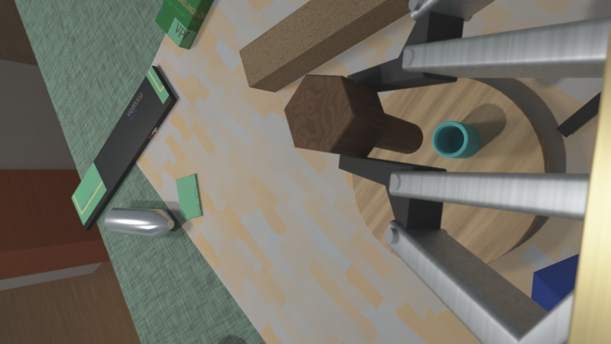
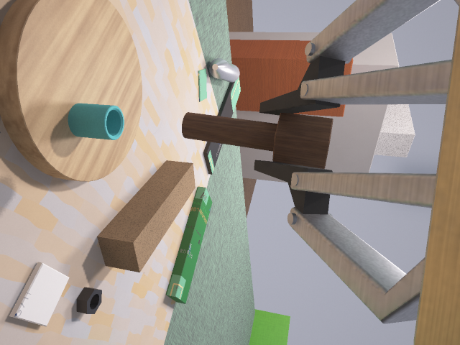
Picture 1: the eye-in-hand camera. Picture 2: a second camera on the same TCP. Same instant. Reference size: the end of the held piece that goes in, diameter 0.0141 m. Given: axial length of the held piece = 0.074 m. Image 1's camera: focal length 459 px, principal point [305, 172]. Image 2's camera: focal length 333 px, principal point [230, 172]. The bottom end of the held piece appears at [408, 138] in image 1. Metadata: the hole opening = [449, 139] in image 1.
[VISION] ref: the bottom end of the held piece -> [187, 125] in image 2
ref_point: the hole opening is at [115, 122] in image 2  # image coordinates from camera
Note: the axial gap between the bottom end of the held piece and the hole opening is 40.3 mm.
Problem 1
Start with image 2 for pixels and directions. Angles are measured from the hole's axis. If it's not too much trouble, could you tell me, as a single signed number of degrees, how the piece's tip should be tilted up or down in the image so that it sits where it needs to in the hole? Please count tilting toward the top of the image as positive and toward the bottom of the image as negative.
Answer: -3°

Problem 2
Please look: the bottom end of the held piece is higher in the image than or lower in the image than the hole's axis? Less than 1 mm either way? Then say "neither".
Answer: Higher

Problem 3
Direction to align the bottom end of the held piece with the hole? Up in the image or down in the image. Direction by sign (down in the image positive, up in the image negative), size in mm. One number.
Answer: 1.8

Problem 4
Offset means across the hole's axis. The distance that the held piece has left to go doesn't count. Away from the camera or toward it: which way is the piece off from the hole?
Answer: away

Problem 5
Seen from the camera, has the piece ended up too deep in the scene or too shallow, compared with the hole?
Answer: Too deep
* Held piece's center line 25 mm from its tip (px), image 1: [384, 131]
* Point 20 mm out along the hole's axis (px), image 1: [435, 137]
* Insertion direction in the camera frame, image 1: [0.59, -0.01, 0.81]
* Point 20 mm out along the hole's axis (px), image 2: [148, 125]
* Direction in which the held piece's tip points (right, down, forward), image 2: [-0.96, -0.16, 0.24]
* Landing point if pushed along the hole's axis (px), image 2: [120, 120]
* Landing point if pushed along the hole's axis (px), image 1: [439, 142]

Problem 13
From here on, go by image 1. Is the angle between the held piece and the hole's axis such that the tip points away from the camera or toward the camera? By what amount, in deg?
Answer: 0°
